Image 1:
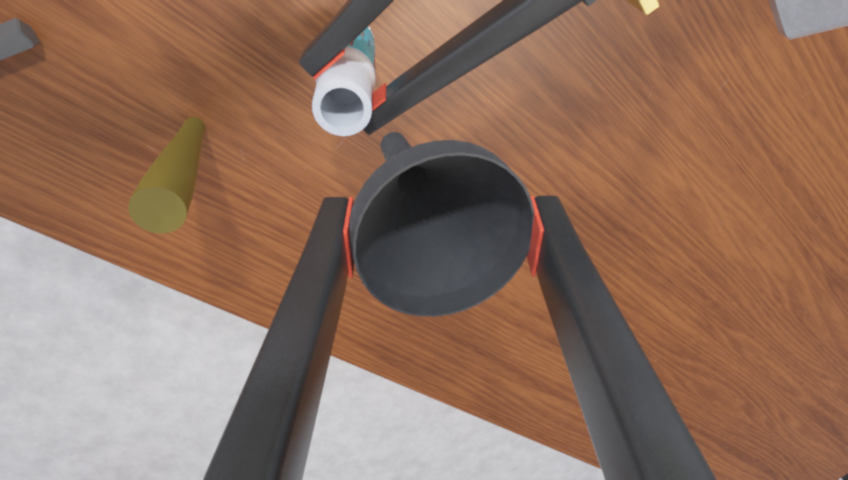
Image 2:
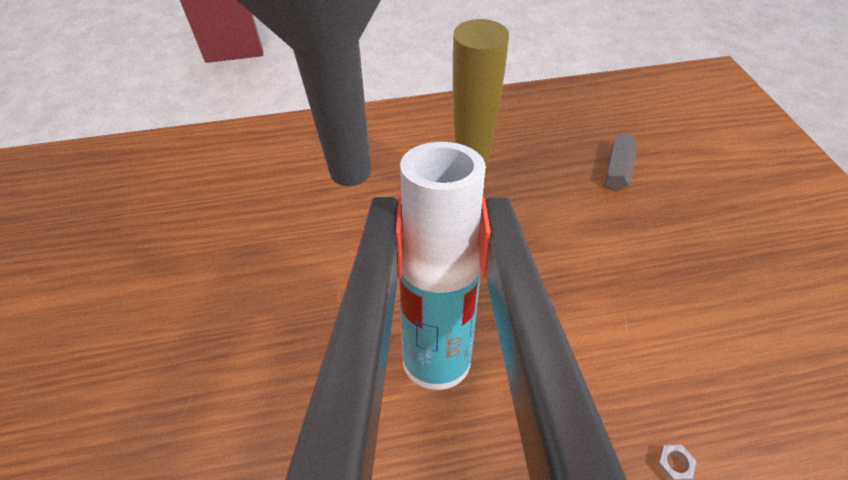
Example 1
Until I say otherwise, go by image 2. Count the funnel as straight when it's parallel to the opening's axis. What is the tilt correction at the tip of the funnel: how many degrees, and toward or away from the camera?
11° toward the camera
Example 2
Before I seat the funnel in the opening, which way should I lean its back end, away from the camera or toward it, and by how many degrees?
Away from the camera, by 11 degrees.
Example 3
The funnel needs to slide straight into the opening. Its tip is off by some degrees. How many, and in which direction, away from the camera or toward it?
11 degrees, away from the camera.
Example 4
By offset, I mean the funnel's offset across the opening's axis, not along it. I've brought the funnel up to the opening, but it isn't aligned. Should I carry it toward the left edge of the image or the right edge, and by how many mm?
The right edge, 25 mm
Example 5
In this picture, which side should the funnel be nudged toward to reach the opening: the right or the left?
It should be nudged toward the right.
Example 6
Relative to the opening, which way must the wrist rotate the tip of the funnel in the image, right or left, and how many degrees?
Left, 2 degrees
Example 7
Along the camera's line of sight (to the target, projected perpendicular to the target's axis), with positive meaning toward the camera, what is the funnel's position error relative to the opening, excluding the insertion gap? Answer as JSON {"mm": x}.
{"mm": 4}
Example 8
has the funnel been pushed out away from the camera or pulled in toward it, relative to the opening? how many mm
pulled in toward the camera, 4 mm
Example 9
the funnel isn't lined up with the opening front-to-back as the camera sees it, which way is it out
forward, toward the camera
